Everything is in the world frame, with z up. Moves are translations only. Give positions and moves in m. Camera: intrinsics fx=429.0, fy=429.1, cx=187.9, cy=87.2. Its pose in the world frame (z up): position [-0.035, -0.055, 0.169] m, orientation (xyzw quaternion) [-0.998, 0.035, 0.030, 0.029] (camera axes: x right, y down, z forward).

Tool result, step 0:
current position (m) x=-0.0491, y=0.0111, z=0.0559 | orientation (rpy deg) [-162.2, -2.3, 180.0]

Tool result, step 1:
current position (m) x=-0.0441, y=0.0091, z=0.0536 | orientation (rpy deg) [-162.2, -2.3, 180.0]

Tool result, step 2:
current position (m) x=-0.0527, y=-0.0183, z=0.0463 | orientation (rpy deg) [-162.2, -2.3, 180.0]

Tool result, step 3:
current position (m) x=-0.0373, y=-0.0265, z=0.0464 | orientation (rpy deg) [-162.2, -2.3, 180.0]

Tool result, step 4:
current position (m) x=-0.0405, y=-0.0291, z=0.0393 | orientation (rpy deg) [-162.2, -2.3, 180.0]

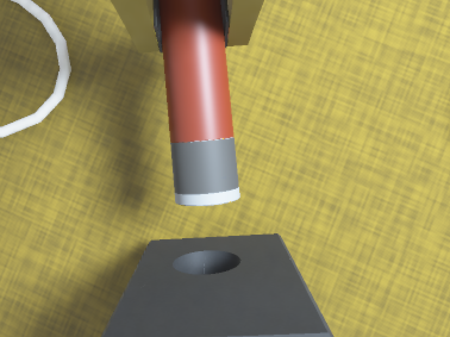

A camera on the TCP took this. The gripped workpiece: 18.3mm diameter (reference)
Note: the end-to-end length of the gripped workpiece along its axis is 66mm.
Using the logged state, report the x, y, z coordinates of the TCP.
x=-0.0405, y=-0.0291, z=0.0393
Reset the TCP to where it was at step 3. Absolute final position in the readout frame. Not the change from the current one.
x=-0.0373, y=-0.0265, z=0.0464
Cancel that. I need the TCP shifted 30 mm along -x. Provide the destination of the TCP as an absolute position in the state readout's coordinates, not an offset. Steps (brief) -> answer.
Now at x=-0.0405, y=-0.0291, z=0.0393
Move by x=-0.0300, y=0.0000, z=0.0000
x: -0.0405 - 0.0300 = -0.0705
y: -0.0291 + 0.0000 = -0.0291
z: 0.0393 + 0.0000 = 0.0393
Answer: x=-0.0705, y=-0.0291, z=0.0393
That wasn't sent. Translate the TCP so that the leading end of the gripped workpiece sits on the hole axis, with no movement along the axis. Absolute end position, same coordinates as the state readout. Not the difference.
x=-0.0426, y=-0.0291, z=0.0260
